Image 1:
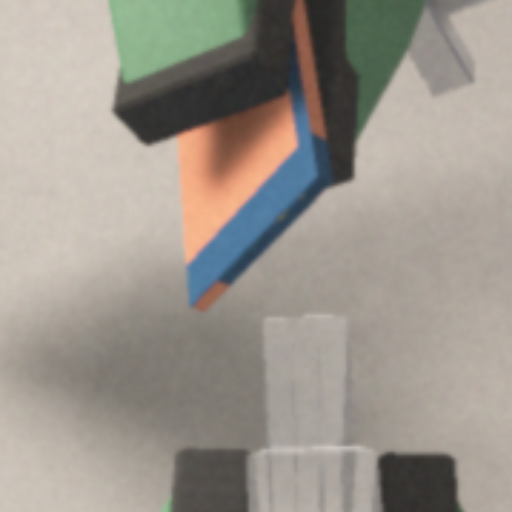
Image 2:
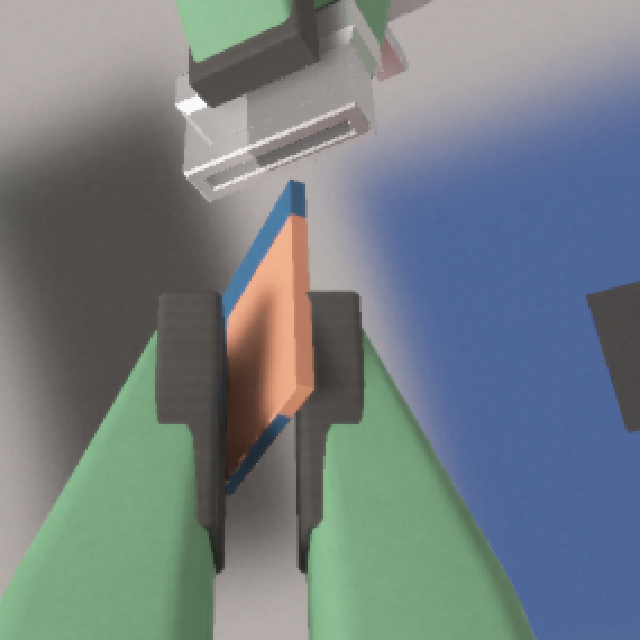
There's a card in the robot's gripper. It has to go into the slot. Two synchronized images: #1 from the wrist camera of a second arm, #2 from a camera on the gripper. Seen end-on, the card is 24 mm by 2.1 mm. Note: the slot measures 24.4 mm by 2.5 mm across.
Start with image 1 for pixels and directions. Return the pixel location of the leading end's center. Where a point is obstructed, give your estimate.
(257, 249)

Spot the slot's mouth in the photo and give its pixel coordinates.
(305, 403)

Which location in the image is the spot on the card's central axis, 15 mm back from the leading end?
(246, 152)

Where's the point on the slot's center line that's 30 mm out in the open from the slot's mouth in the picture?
(295, 180)

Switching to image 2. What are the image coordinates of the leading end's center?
(261, 241)

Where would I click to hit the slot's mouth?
(278, 156)

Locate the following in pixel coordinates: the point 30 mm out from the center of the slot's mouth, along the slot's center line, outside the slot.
(280, 318)

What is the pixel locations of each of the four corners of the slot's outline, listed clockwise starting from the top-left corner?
(205, 179), (347, 121), (354, 132), (214, 189)

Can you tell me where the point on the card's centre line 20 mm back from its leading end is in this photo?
(261, 360)

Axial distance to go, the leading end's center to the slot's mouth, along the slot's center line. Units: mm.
19.8 mm

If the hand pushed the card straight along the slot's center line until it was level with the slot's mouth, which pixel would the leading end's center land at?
(261, 138)

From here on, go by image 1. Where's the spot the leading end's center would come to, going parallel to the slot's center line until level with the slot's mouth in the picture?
(260, 402)

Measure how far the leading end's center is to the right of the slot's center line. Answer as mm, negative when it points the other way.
-4.5

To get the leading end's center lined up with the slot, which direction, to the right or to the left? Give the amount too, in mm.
4.5 mm right

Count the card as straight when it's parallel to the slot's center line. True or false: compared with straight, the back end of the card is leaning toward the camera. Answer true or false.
false

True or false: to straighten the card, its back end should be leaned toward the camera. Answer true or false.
true

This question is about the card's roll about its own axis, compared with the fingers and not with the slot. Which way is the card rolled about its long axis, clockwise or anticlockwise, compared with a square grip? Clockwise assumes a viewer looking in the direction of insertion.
clockwise

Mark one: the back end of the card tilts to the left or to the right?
left

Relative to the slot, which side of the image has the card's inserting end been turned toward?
Right

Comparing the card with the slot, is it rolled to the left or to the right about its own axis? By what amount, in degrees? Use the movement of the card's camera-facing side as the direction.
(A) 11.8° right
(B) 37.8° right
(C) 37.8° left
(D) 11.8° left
B

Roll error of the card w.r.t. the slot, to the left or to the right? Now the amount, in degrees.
37.8° right

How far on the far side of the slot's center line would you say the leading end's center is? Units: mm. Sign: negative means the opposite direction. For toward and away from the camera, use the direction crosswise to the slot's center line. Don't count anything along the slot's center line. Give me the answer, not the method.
-0.3

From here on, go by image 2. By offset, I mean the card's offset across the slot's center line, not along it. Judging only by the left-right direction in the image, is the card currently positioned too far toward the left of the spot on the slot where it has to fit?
Yes

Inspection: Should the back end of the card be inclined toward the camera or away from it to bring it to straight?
The back end should be inclined 4.4° away from the camera.

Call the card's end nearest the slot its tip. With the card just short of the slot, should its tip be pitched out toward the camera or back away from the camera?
Out toward the camera
